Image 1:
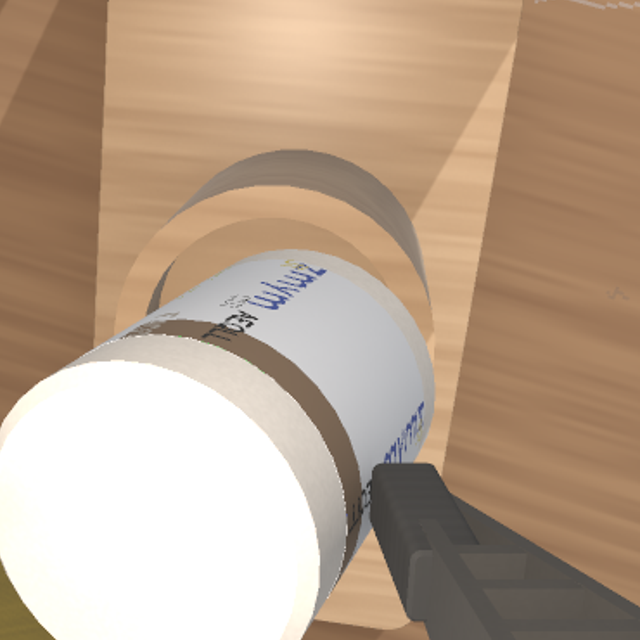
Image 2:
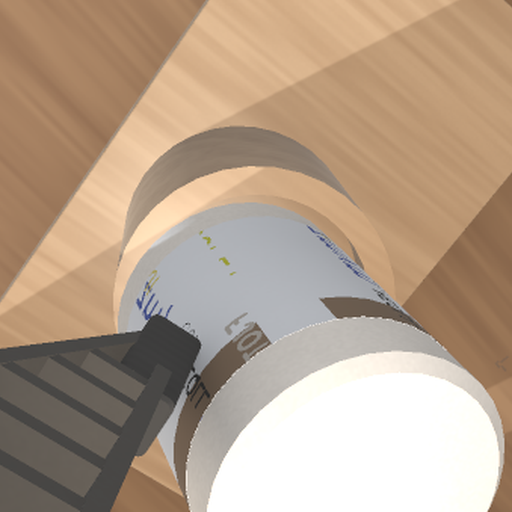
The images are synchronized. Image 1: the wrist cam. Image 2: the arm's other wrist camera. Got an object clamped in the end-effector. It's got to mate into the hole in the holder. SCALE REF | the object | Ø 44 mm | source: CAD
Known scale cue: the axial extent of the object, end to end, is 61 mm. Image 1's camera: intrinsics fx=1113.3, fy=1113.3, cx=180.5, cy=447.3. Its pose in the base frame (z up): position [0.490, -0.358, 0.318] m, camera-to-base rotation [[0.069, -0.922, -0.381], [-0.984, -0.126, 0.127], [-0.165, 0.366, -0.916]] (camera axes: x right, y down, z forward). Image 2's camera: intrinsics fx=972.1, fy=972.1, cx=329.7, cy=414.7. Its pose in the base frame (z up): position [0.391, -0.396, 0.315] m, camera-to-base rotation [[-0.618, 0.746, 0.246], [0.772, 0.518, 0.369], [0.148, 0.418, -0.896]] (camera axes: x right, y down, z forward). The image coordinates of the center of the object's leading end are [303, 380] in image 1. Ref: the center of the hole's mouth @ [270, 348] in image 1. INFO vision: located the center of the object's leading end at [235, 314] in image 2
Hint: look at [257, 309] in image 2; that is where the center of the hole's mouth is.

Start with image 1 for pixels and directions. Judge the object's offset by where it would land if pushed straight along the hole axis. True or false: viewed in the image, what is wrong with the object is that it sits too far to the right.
True

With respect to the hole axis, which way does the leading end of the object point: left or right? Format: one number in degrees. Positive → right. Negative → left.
14.2

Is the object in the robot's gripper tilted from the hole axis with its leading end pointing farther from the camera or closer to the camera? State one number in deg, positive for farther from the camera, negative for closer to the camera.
-5.1

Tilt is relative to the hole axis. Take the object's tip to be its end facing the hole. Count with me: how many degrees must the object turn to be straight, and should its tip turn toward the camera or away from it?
5.1 degrees, away from the camera.

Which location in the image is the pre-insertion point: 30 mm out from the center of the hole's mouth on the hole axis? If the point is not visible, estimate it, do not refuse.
[252, 404]

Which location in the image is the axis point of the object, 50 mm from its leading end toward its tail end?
[174, 506]

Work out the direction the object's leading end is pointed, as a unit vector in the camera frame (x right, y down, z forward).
[0.41, -0.37, 0.83]

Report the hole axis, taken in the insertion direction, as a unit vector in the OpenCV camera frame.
[0.17, -0.37, 0.92]

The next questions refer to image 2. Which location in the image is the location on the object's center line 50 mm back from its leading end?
[337, 460]

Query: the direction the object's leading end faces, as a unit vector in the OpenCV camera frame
[-0.37, -0.50, 0.78]

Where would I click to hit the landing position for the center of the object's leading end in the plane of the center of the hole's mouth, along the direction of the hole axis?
[230, 289]

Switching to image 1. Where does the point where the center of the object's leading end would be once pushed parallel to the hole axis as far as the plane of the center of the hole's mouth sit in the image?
[308, 353]

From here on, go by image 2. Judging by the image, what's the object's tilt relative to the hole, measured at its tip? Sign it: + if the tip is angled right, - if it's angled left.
-12.0°
